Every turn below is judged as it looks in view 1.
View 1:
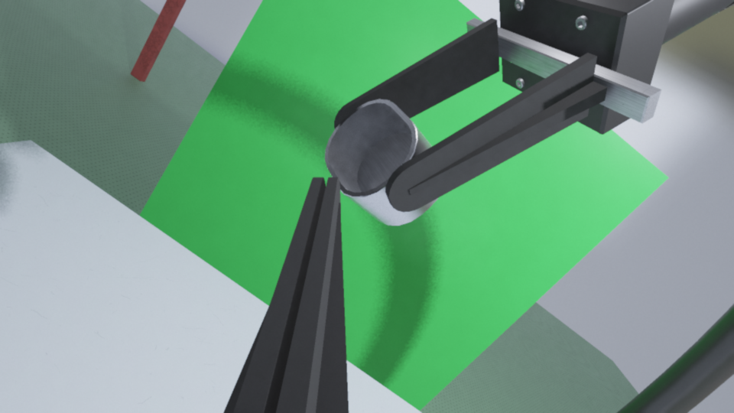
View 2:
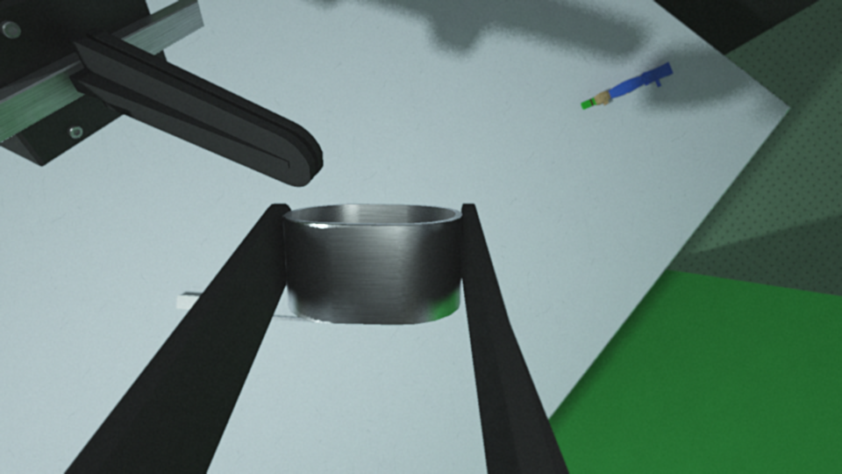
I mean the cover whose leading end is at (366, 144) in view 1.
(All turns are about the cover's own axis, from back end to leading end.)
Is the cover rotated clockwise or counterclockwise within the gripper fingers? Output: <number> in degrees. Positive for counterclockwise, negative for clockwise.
-3

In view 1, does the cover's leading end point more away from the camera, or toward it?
toward

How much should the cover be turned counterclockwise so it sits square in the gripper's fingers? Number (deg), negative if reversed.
3
